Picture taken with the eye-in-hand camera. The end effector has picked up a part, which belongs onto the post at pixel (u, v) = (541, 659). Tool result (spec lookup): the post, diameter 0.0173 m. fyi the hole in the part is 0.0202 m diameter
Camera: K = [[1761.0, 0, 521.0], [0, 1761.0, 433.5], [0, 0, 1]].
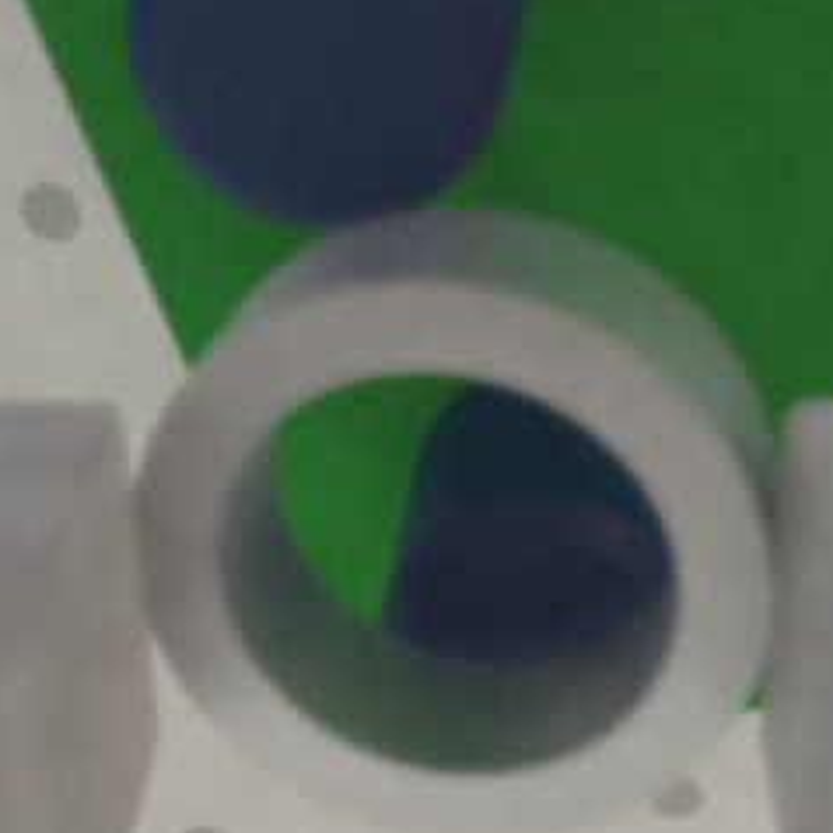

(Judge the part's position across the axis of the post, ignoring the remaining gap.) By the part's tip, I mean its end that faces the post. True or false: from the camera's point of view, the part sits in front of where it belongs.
True

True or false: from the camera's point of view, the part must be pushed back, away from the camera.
True

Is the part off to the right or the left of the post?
It's off to the left.

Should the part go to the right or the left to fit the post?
It should go to the right.

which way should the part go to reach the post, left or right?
right

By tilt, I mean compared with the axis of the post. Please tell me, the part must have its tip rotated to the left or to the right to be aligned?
To the left.

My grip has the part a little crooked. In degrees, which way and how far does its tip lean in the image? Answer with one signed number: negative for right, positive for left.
-5°

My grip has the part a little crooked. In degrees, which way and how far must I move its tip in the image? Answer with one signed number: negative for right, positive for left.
5°
